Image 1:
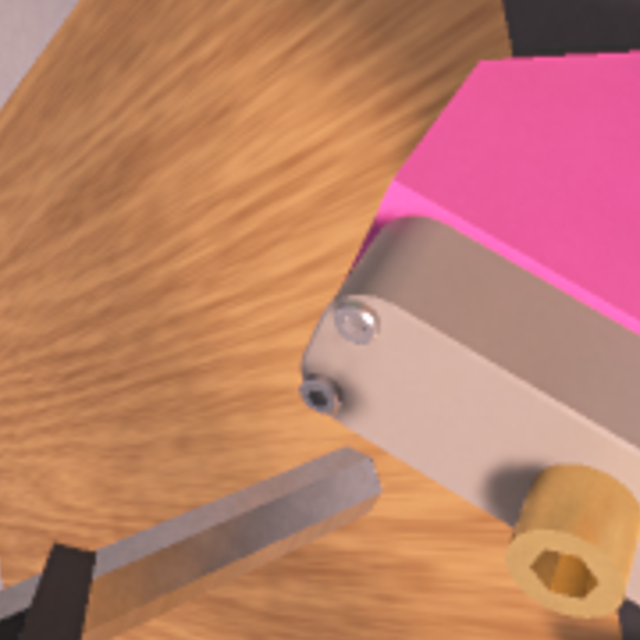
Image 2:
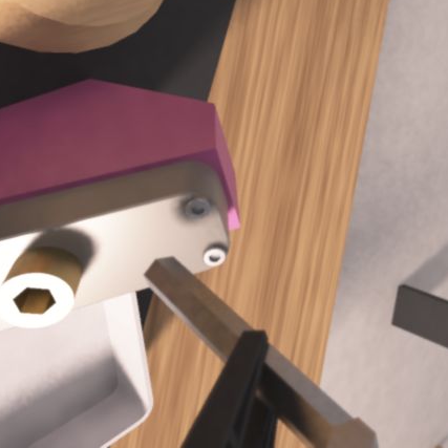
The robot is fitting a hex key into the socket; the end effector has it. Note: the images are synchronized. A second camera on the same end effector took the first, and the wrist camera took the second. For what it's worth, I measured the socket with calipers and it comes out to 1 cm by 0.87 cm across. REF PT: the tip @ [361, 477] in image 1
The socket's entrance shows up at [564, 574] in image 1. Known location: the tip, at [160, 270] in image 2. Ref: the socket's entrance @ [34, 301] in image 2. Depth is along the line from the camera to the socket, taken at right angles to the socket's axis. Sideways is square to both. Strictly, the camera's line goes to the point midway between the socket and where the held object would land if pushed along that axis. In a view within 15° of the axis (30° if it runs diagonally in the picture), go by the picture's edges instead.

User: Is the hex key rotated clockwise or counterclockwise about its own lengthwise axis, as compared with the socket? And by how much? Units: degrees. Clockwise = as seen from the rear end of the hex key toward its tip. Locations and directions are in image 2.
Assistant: 2° counterclockwise

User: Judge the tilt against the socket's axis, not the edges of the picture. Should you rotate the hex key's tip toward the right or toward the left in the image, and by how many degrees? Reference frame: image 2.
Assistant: Toward the right, 28°

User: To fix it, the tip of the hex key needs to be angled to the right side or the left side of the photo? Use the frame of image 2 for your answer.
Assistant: It needs to be angled to the right side.

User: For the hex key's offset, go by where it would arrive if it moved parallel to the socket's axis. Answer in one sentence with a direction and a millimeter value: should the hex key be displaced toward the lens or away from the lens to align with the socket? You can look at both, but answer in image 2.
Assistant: It should be displaced 16.1 mm away from the lens.

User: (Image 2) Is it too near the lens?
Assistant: Yes
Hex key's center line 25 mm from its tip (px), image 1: [215, 543]
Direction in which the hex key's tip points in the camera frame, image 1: [0.70, -0.11, 0.70]
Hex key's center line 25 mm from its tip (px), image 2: [208, 316]
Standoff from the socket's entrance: 3.5 mm
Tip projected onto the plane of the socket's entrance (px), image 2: [161, 262]
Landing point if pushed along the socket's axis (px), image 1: [371, 459]

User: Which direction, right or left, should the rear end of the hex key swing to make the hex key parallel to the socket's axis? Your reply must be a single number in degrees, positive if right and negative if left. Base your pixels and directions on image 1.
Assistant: 27

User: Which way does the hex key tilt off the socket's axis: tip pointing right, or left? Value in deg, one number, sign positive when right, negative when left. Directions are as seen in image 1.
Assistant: 27
